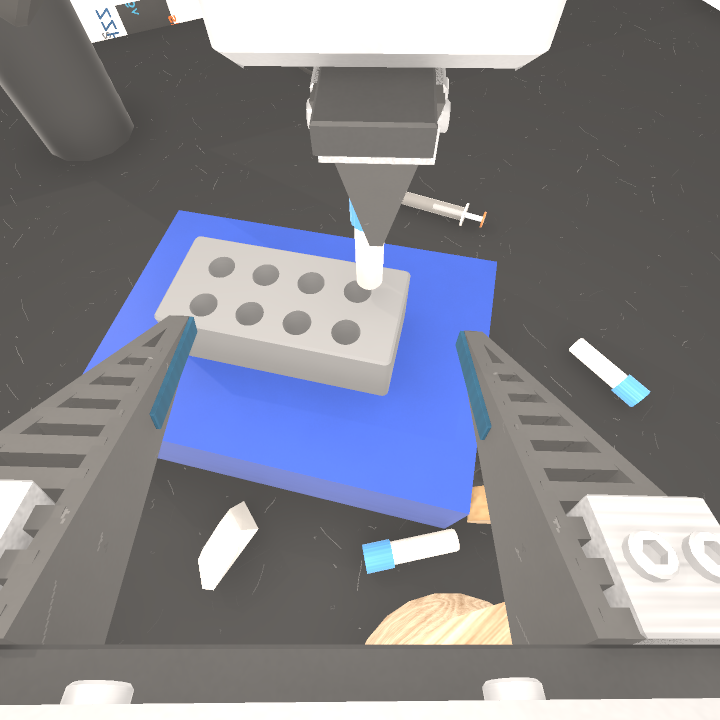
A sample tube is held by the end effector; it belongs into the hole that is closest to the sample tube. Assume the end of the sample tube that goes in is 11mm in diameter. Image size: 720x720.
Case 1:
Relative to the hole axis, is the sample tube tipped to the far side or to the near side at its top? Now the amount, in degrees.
0°
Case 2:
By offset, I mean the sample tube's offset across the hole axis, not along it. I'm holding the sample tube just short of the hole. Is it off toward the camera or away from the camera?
It's off away from the camera.
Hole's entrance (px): x=357, y=291
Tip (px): x=369, y=280
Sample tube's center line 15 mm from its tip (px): x=369, y=256
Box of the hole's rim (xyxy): [343, 280, 371, 302]
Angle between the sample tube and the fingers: 0°
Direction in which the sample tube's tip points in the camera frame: [0.03, 0.45, 0.89]
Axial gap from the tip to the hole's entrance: 6 mm
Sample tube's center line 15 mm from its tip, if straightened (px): x=369, y=256
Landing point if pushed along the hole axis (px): x=369, y=289
